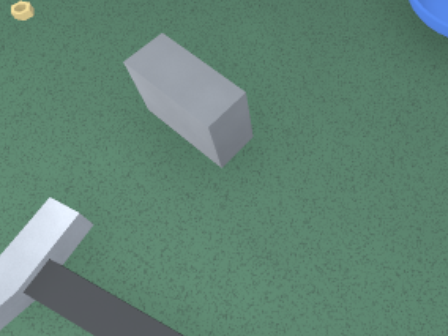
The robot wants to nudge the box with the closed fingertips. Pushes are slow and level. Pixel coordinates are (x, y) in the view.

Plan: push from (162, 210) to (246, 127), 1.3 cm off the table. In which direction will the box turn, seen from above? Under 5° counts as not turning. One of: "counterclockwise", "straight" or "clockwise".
counterclockwise
